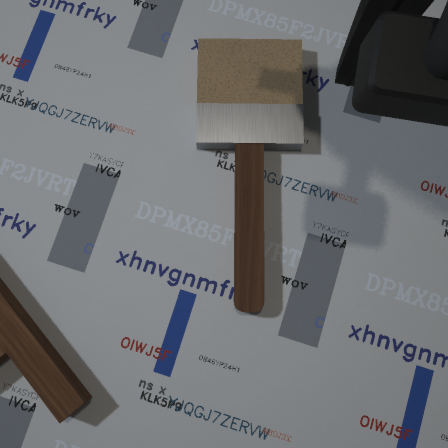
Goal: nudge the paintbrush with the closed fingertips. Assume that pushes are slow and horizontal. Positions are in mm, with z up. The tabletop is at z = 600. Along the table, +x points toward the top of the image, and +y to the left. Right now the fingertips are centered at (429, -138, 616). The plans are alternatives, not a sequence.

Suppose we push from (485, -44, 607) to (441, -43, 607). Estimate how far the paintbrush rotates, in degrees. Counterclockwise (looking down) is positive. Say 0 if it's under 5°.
6

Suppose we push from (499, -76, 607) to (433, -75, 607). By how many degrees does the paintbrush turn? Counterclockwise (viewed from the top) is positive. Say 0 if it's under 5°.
0

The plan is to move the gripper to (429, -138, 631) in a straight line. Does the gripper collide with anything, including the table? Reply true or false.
false

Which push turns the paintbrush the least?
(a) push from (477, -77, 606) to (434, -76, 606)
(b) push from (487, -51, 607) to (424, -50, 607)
(a)

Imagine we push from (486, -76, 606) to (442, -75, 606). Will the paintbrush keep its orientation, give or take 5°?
Yes.

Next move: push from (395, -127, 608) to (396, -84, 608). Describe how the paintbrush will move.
It slides along with almost no turn.
